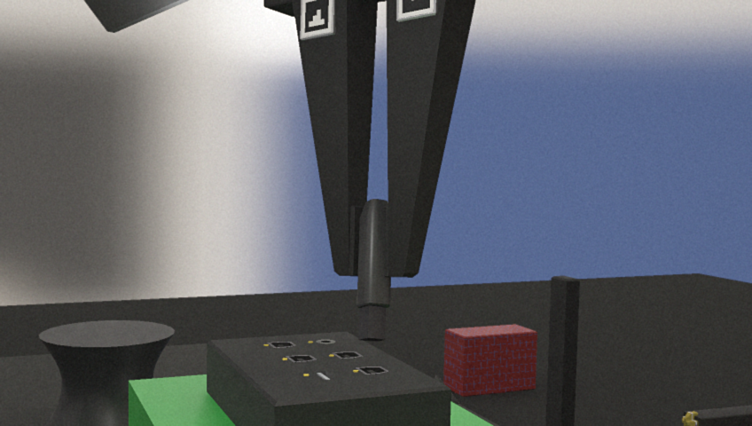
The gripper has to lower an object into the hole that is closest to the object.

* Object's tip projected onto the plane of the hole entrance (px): (371,373)
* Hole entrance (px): (372,370)
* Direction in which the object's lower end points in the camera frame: [-0.03, 0.97, -0.24]
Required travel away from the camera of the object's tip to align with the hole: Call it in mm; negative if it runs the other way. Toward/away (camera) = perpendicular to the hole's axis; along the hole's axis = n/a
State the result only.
5
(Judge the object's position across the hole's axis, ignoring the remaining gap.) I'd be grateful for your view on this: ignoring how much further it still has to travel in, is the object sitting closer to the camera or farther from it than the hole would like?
closer
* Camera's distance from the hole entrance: 33.7 cm
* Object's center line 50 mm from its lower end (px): (376,206)
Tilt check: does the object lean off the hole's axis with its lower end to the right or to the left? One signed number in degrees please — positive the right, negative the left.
0
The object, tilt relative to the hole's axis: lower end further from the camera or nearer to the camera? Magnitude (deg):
Nearer, 18 degrees
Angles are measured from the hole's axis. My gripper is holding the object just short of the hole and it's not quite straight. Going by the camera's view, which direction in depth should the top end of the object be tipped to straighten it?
Toward the camera
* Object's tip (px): (372,340)
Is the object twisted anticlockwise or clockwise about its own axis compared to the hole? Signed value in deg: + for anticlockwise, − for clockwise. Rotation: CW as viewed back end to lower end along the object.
2
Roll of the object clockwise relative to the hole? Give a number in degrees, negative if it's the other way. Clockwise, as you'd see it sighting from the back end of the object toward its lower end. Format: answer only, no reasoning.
-2
